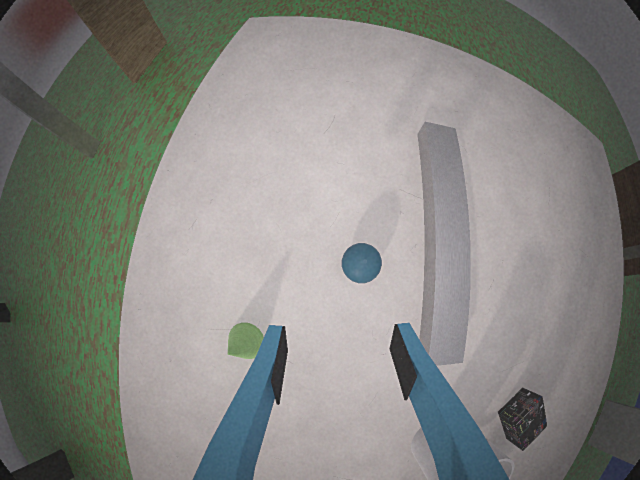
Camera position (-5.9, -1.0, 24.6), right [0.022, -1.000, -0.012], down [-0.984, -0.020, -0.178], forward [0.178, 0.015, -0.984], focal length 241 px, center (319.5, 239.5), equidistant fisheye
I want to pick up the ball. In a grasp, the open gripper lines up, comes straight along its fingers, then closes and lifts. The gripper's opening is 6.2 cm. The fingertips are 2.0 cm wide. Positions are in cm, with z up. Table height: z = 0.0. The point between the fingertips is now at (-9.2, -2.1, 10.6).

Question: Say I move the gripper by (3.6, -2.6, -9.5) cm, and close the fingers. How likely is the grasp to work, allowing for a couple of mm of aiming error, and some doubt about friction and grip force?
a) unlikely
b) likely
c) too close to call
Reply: c

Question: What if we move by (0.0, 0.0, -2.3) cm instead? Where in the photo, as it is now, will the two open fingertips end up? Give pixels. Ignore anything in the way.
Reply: (291, 331) and (382, 329)

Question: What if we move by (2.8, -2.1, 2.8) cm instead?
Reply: (323, 295) and (446, 290)

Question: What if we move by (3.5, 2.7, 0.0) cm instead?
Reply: (243, 276) and (347, 278)

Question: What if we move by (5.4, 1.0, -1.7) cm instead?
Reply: (278, 250) and (371, 250)

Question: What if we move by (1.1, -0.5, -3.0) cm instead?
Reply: (300, 314) and (387, 312)

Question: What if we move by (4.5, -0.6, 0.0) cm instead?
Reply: (298, 262) and (402, 261)
